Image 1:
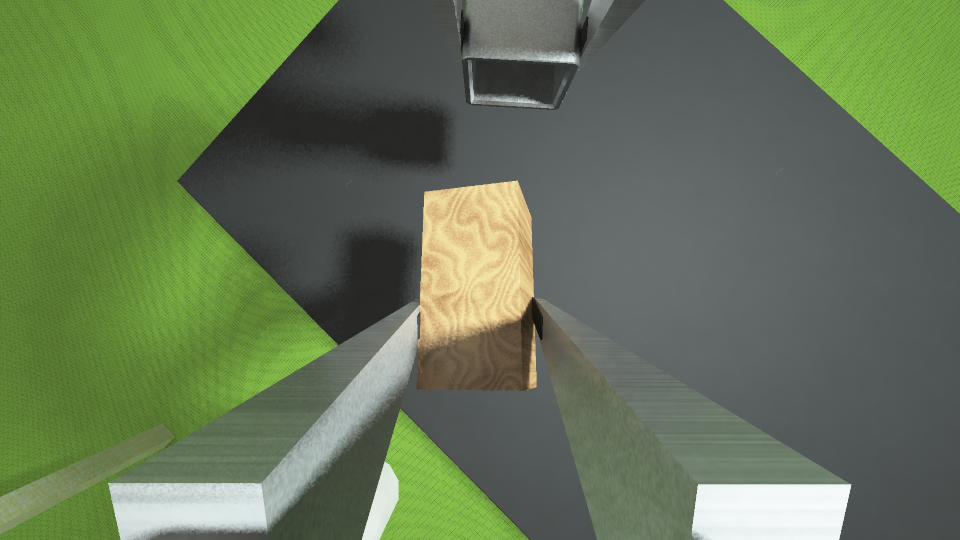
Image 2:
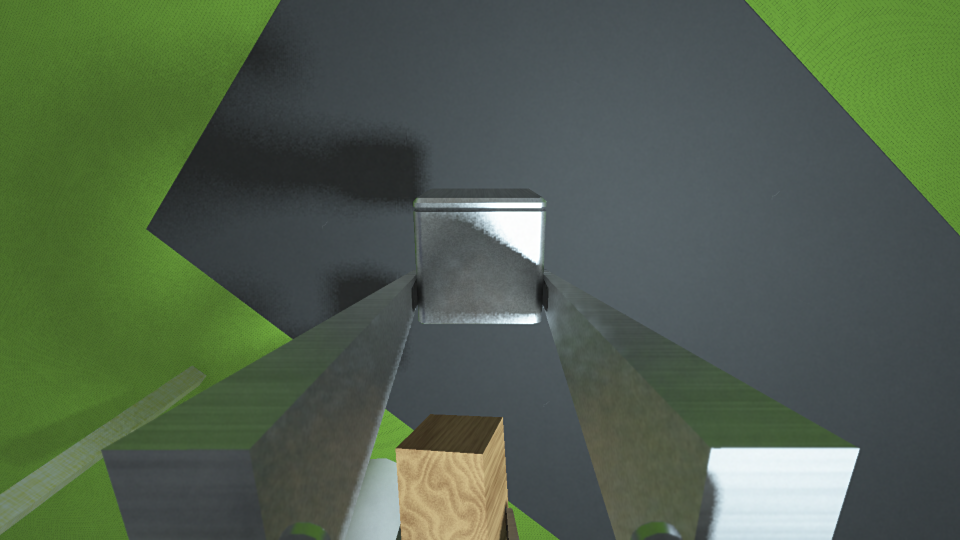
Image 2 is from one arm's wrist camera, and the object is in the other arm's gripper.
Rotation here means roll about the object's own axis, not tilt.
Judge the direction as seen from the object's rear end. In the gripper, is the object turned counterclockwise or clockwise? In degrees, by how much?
Counterclockwise, 15°
